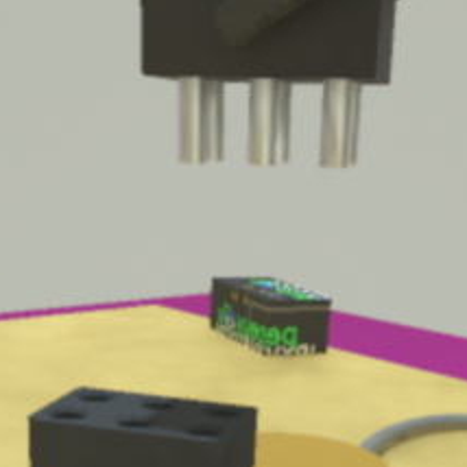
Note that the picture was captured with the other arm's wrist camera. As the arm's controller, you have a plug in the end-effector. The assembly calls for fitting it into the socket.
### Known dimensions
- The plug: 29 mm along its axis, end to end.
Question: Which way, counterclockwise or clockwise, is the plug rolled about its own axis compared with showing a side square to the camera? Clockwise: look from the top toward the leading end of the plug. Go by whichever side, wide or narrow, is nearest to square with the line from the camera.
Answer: clockwise
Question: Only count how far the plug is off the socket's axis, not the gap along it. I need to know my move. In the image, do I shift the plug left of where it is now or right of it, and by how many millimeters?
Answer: Left of it, 19 mm
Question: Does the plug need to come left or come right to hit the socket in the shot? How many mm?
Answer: Left, 19 mm
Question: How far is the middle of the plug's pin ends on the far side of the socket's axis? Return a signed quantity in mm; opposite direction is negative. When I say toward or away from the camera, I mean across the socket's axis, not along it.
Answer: 13
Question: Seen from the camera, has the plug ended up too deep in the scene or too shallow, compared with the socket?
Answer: Too deep
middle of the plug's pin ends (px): (269, 163)
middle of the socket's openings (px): (147, 412)
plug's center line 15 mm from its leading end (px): (272, 67)
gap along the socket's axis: 41 mm
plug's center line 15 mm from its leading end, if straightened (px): (275, 68)
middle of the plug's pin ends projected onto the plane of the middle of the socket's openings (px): (254, 397)
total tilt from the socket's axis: 2°
